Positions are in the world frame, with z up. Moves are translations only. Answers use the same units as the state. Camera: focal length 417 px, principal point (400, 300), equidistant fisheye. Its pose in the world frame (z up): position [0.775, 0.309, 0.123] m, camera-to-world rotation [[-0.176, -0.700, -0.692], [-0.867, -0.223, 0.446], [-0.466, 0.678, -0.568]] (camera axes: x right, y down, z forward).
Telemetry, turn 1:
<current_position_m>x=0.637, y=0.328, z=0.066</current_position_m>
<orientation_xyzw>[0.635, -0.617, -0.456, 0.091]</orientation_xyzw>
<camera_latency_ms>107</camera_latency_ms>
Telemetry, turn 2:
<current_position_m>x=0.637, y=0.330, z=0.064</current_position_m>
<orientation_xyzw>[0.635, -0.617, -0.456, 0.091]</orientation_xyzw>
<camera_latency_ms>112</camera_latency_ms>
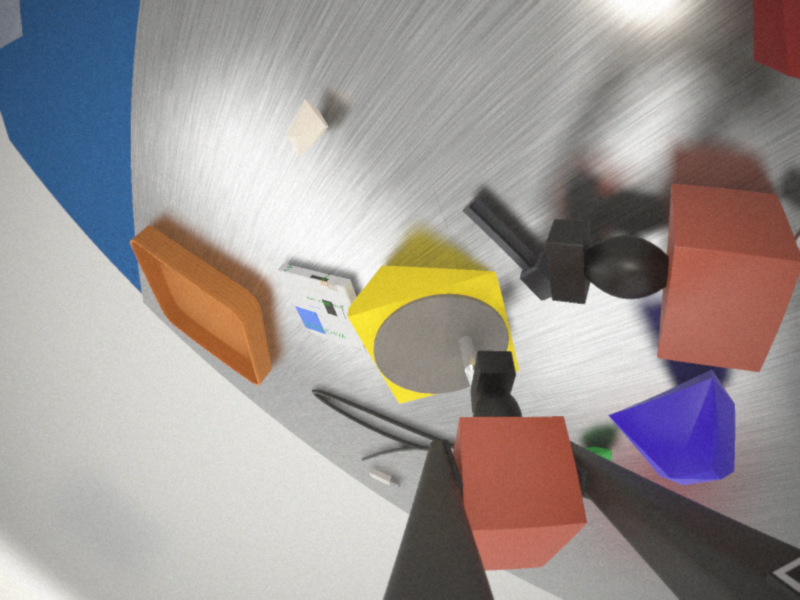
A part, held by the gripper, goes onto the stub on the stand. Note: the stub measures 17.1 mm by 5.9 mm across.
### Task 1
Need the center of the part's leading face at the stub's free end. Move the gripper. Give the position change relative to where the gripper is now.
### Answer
x=-0.012, y=0.008, z=-0.002
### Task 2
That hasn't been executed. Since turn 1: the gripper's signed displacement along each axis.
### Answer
x=0.000, y=0.002, z=-0.002
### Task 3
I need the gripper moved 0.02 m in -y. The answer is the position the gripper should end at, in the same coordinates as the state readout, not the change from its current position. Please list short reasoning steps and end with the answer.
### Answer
Now at x=0.637, y=0.330, z=0.064
Move by x=0.000, y=-0.020, z=0.000
x: 0.637 + 0.000 = 0.637
y: 0.330 - 0.020 = 0.310
z: 0.064 + 0.000 = 0.064
Final answer: x=0.637, y=0.310, z=0.064
